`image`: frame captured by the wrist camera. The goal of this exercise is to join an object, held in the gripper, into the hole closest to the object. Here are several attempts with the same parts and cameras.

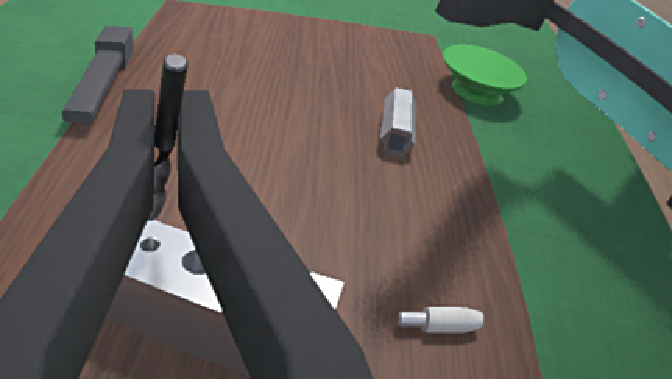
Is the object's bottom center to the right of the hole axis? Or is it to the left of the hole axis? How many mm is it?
2 mm right

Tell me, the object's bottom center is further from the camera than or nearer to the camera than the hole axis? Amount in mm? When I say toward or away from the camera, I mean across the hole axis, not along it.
3 mm further
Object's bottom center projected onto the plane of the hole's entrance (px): (154, 237)

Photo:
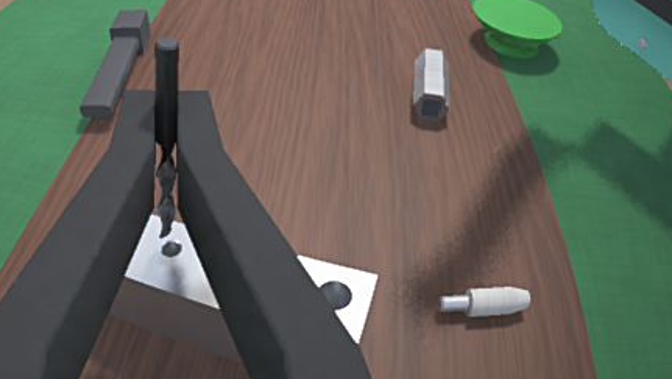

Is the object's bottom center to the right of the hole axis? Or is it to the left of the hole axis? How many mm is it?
1 mm left

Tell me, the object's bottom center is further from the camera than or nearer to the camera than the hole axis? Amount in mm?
2 mm further
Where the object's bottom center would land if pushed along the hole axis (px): (167, 243)

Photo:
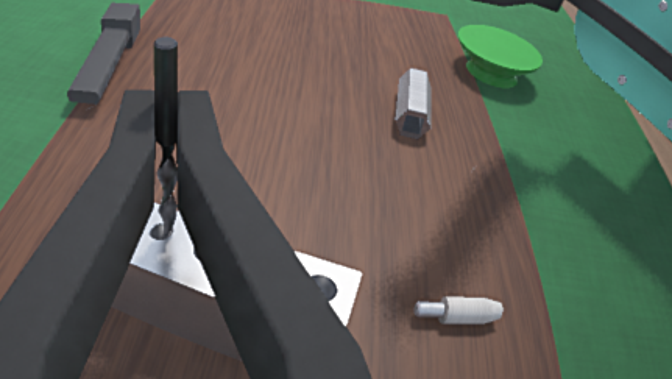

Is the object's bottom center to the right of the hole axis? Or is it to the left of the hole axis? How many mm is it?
2 mm right

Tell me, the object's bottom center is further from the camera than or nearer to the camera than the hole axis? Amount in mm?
2 mm nearer
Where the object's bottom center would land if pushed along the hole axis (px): (167, 236)

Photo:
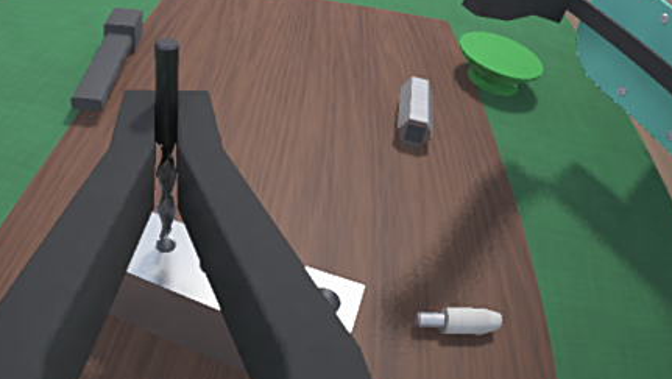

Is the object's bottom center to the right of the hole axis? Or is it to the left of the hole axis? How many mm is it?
0 mm

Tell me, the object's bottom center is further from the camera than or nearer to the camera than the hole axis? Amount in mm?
0 mm
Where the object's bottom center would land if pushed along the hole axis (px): (165, 244)

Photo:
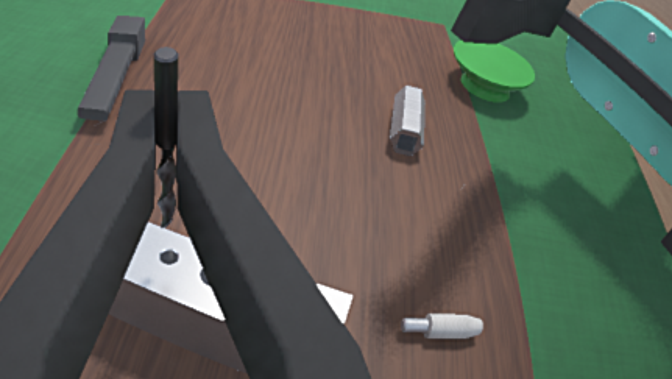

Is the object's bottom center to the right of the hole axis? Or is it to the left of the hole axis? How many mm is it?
1 mm left

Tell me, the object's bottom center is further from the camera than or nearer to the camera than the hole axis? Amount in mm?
1 mm nearer
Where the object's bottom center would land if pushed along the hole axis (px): (166, 258)

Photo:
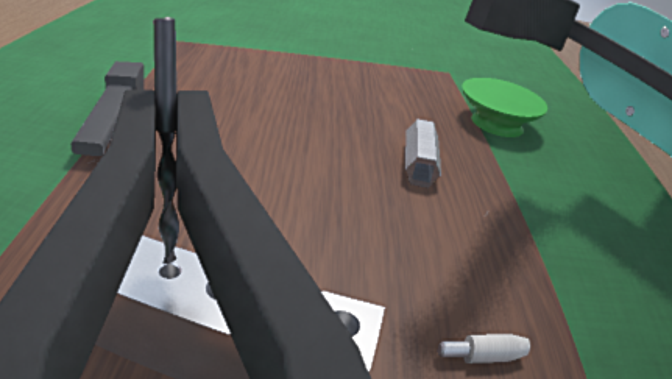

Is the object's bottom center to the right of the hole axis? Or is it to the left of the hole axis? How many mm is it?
0 mm

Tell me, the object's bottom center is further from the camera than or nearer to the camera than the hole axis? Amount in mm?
6 mm nearer
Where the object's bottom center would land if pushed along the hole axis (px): (169, 284)

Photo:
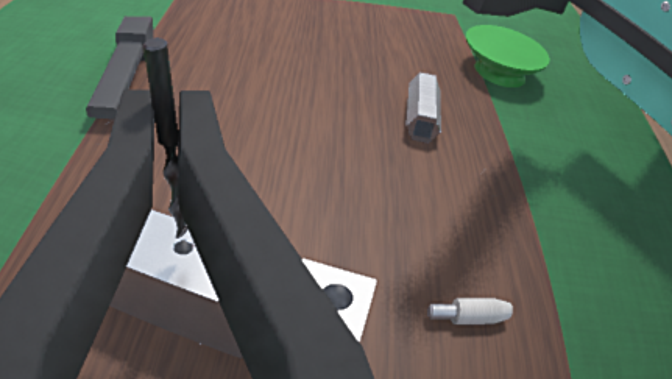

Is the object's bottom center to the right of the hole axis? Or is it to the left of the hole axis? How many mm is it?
0 mm

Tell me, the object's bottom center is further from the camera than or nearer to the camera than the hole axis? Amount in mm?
4 mm nearer
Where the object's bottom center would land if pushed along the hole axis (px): (182, 255)

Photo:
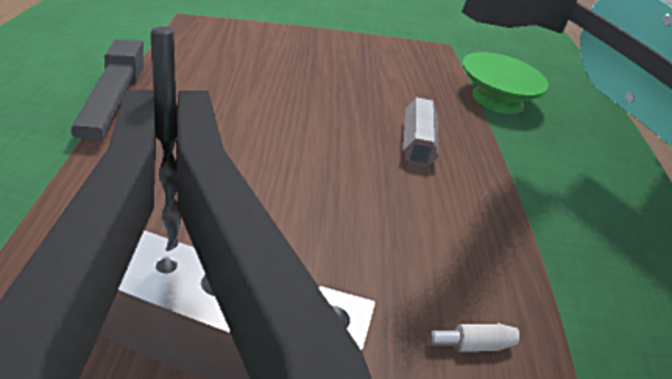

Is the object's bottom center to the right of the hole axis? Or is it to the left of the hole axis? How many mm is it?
2 mm right

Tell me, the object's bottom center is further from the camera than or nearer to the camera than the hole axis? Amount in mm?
1 mm further
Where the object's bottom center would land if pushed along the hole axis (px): (172, 263)
